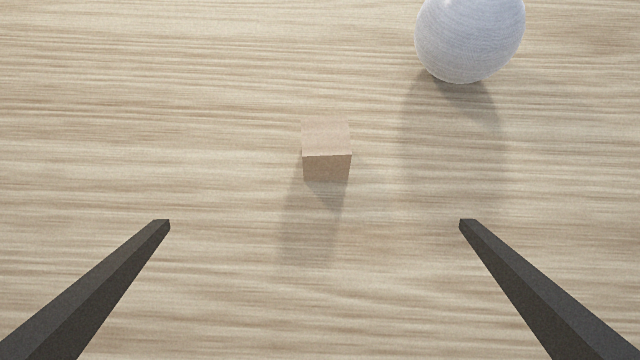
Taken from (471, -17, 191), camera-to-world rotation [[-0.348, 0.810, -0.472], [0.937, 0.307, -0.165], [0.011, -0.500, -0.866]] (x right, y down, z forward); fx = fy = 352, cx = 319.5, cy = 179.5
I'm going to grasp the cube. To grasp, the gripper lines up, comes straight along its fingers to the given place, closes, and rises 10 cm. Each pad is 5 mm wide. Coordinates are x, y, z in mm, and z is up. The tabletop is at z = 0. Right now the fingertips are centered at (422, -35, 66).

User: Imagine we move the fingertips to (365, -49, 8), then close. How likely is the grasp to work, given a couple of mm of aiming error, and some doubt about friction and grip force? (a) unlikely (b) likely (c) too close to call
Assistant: b

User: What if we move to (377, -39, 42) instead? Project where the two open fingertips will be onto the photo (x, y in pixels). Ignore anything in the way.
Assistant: (231, 161) and (450, 161)

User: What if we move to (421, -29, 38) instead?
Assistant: (205, 250) and (450, 250)

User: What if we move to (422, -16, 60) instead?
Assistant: (220, 247) and (504, 246)

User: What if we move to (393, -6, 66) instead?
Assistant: (272, 185) and (543, 185)

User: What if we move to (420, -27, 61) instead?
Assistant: (197, 230) and (477, 230)

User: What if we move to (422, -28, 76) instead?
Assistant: (176, 218) and (488, 218)
